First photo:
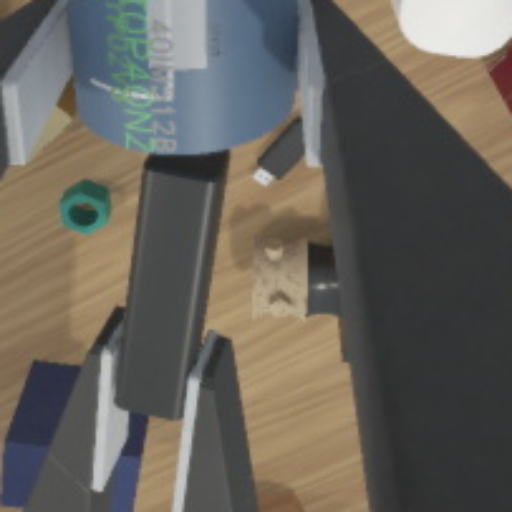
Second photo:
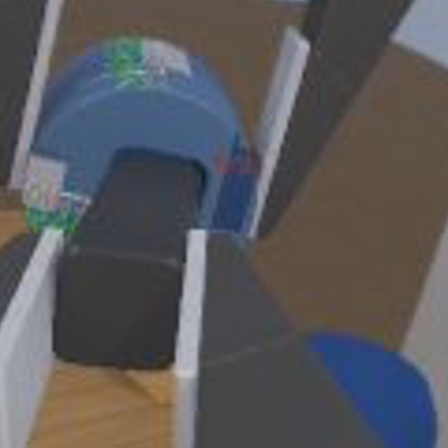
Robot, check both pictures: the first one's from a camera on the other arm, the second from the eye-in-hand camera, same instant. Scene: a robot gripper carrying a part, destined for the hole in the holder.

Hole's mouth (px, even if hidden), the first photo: (197, 96)
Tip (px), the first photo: (189, 155)
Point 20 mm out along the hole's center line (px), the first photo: (199, 189)
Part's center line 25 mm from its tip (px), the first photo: (172, 274)
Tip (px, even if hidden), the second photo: (151, 203)
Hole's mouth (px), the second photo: (153, 199)
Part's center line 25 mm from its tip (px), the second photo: (137, 247)
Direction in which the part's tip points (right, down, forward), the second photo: [-0.06, -0.26, 0.96]
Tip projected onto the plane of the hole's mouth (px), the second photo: (149, 180)
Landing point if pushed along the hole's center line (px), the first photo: (187, 105)
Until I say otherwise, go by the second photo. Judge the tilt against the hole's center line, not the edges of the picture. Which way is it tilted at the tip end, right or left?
right
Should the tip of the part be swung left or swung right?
It should be swung left.
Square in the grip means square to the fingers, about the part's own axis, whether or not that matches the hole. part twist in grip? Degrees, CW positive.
+6°
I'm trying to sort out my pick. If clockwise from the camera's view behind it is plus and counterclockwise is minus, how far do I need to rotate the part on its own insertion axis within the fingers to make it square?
-6°
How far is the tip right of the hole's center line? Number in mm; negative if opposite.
0
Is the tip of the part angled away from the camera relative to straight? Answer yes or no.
yes
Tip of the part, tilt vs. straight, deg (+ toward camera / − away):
-8°
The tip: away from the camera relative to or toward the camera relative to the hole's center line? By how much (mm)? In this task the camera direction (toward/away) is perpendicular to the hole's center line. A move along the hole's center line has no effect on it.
3 mm toward
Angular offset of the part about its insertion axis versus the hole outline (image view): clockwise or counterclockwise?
counterclockwise
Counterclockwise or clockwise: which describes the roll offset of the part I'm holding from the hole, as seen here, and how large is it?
Counterclockwise, 8°.
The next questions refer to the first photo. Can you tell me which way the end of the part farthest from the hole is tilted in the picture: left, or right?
Left
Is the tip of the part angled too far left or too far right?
Too far right
